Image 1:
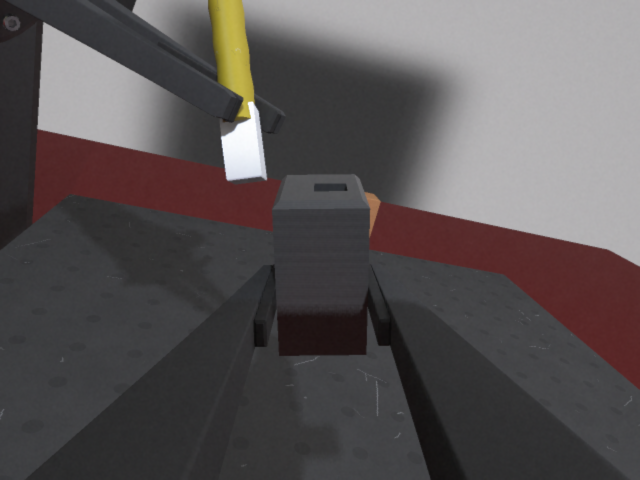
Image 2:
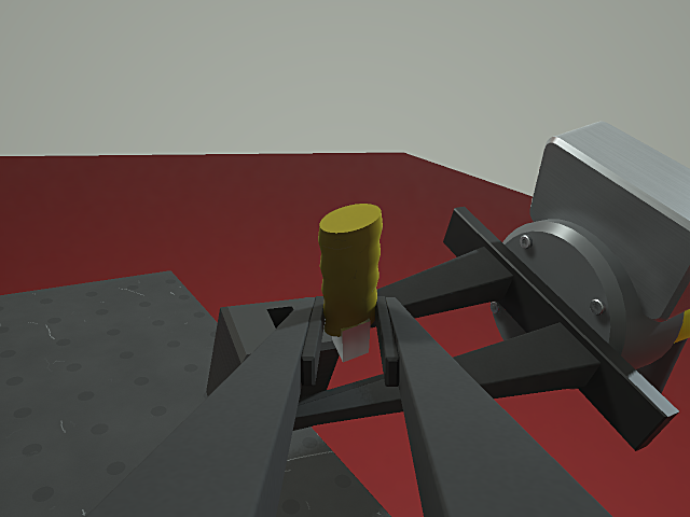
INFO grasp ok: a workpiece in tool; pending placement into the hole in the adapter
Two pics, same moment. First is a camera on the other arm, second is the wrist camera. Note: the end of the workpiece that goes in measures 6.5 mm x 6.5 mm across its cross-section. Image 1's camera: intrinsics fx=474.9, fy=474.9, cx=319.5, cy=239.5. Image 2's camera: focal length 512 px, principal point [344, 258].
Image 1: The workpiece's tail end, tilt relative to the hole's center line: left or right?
left

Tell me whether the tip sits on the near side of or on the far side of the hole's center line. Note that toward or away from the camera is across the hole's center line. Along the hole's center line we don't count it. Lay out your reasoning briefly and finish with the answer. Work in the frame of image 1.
Image 1: tip at [247, 180], hole at [330, 187]
Image 2: tip at [350, 346], hole at [284, 317]
Let g be the gap along the axis, d the offset away from image 1's camera, and s the offset to the right in image 1
s ≈ -16.6 mm
In image 1 it looks 1.3 mm out along the axis: 0.97 g + 0.23 d + 0.02 s = 1.3
In image 2 it looks 16.8 mm across the axis (right is positive): -0.83 d - 0.56 s = 16.8
Solving: g = 3.8 mm, d = -9.0 mm
So: near side

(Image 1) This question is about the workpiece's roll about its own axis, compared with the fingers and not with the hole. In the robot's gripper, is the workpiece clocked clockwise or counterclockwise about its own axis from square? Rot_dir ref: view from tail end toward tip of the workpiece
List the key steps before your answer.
Across its tip, its midline runs from [230, 182] to [264, 178]
Square in the fingers, that would run from [233, 183] to [262, 177]
So it's rolled about 24° counterclockwise
So: counterclockwise

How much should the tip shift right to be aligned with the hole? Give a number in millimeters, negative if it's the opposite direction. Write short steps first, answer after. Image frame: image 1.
Tip at [247, 180], hole at [330, 187]
Gap along the axis ≈ 3.9 mm
Pushed straight in, it lands at [248, 200]
Its miss has a component of 81.7 px left
Scale that way ≈ 4.93 px/mm
Offset = 81.7 / 4.93 = 16.6 mm
So: 16.6

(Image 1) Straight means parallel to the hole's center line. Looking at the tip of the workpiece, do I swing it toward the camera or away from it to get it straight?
Away
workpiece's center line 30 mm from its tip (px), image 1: [228, 24]
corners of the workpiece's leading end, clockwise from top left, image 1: [226, 180], [261, 176], [267, 180], [234, 184]
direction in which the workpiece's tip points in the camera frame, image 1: [0.12, 0.99, 0.00]
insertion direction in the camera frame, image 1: [0.01, 0.94, 0.34]
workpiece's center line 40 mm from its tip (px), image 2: [350, 230]
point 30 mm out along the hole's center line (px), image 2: [310, 218]
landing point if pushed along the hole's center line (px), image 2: [346, 358]
